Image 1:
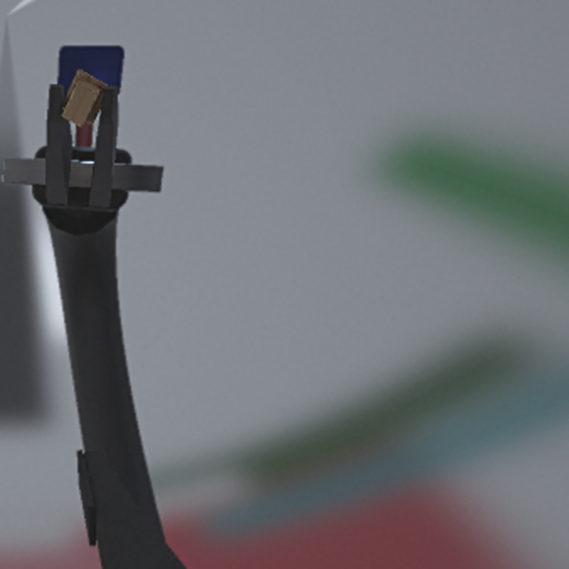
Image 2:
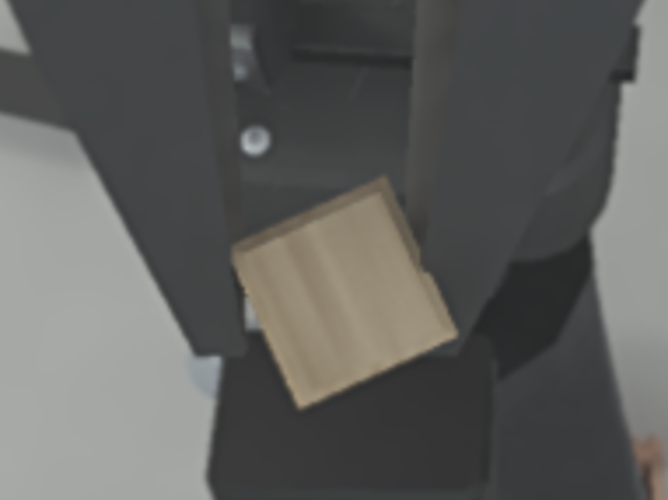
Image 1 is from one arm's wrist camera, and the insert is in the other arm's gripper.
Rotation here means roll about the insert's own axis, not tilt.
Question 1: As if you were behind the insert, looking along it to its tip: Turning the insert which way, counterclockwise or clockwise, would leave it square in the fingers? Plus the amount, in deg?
Clockwise, 24°
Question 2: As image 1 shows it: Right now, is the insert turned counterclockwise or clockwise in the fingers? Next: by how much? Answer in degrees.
Clockwise, 24°
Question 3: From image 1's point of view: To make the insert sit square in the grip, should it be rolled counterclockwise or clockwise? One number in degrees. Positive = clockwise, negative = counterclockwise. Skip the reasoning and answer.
-24
